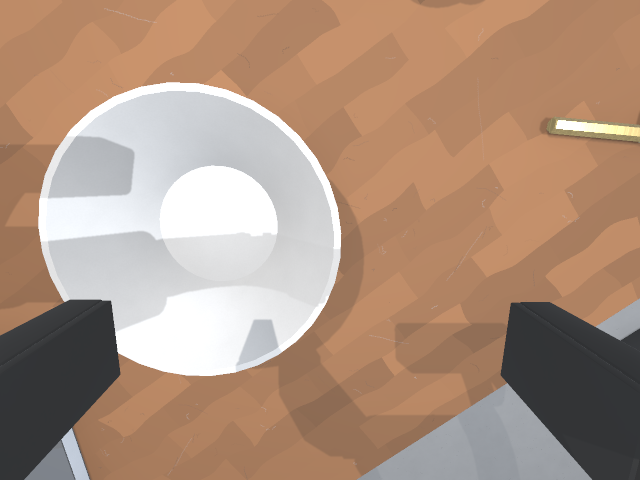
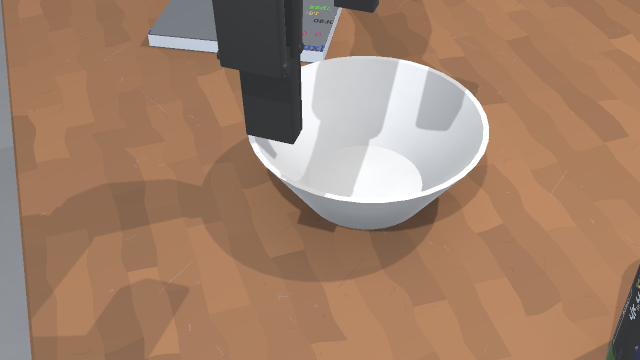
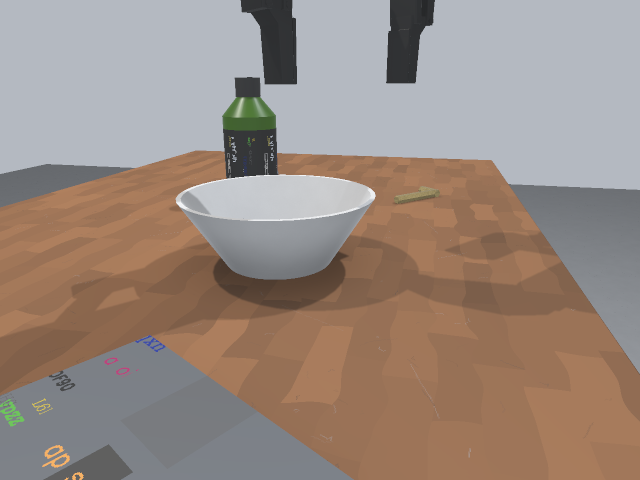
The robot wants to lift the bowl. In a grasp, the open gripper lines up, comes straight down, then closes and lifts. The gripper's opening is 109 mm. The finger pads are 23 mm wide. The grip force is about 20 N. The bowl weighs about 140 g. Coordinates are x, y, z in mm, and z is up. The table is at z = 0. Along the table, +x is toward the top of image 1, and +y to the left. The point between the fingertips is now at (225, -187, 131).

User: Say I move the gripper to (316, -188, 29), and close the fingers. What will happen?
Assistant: A finger hits the bowl on the way in.

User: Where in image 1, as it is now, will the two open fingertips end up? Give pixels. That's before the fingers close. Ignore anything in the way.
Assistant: (208, 75) and (420, 79)

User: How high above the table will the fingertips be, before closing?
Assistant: 29 mm
